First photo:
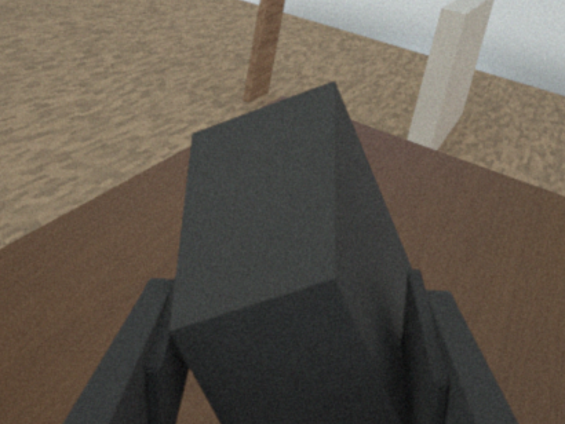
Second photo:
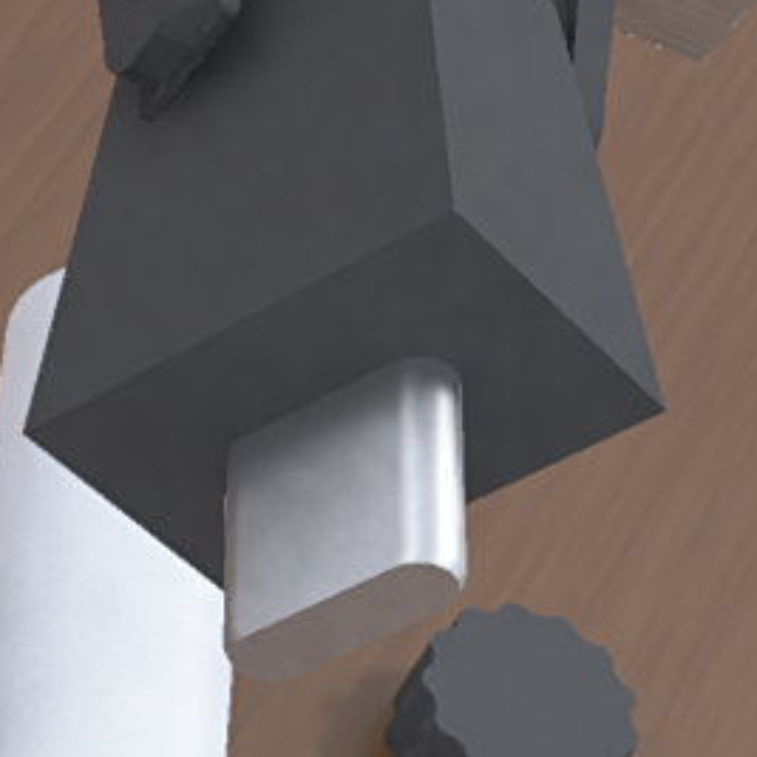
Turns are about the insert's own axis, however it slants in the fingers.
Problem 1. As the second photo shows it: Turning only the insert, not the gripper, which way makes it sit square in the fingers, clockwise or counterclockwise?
Counterclockwise
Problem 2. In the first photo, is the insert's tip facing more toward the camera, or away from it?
Away
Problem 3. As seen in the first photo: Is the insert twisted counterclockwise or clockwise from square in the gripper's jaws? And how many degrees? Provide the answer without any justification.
Counterclockwise, 24 deg
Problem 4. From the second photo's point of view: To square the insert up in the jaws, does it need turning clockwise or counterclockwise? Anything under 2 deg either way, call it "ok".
Counterclockwise
